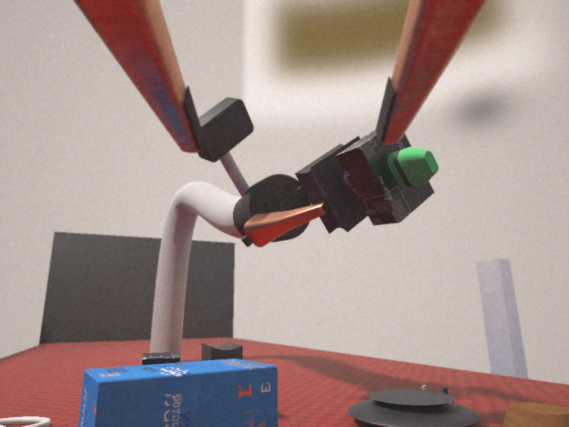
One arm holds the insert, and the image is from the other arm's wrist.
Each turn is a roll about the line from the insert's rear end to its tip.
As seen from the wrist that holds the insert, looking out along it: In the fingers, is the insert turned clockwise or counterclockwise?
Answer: counterclockwise
